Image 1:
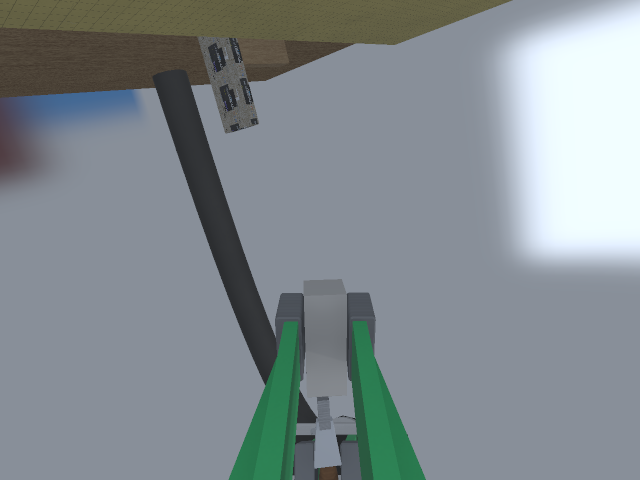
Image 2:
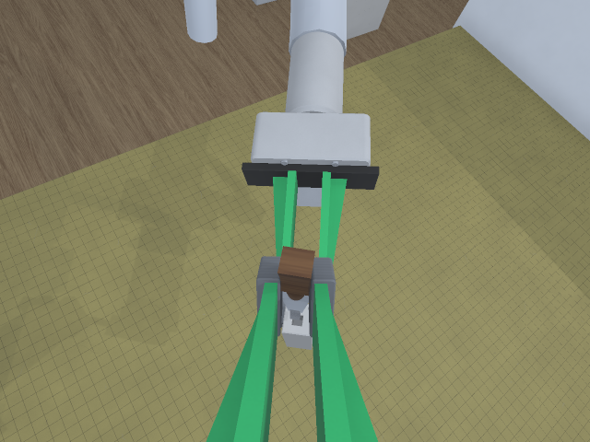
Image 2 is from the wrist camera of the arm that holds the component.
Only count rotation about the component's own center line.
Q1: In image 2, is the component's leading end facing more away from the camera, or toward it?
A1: Away
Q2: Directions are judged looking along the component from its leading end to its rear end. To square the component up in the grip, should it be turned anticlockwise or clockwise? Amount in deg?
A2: 9° clockwise
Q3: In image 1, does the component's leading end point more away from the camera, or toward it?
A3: Toward
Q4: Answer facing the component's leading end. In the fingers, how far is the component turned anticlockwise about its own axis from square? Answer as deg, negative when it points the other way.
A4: 9
